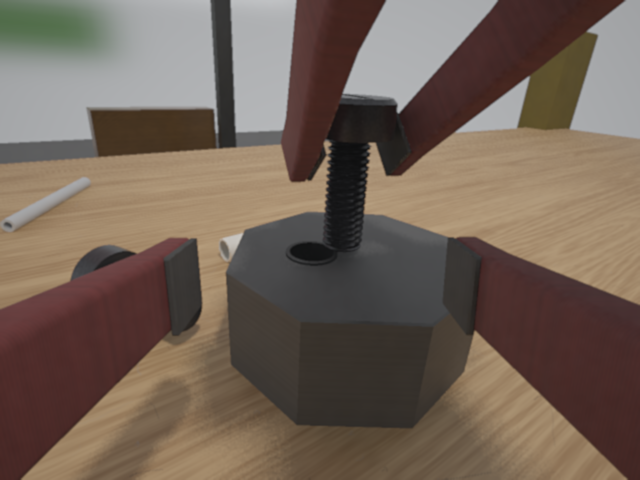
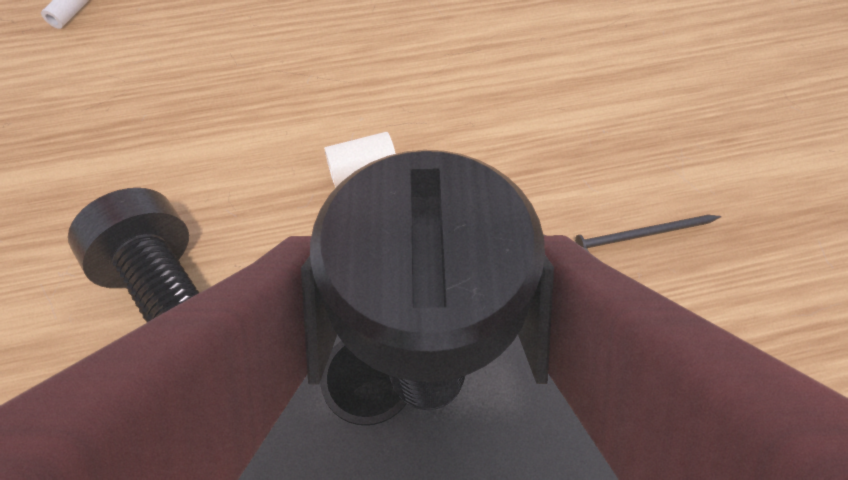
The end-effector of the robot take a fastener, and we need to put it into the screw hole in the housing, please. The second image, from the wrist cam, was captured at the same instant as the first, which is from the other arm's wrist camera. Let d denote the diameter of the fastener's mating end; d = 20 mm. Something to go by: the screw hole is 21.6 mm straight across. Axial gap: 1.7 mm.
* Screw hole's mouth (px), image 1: [311, 251]
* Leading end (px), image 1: [341, 244]
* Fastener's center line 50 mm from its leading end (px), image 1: [349, 142]
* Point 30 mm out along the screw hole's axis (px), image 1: [314, 191]
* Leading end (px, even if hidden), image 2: [427, 373]
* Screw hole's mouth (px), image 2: [367, 375]
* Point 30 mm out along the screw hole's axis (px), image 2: [355, 332]
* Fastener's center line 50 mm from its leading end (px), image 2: [427, 287]
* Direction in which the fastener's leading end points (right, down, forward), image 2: [0.01, 0.52, 0.85]
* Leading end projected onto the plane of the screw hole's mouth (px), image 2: [427, 376]
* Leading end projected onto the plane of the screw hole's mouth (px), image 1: [341, 247]

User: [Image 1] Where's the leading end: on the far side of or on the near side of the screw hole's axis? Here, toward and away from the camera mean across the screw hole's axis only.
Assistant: Far side

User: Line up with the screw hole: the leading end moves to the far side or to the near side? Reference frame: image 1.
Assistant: Near side

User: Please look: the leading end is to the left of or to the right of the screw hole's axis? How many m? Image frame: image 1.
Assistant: Right, 0.014 m

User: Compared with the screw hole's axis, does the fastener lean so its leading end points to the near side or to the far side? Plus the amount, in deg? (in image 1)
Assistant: 0 degrees

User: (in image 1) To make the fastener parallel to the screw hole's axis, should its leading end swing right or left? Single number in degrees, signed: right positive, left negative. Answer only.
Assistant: 0
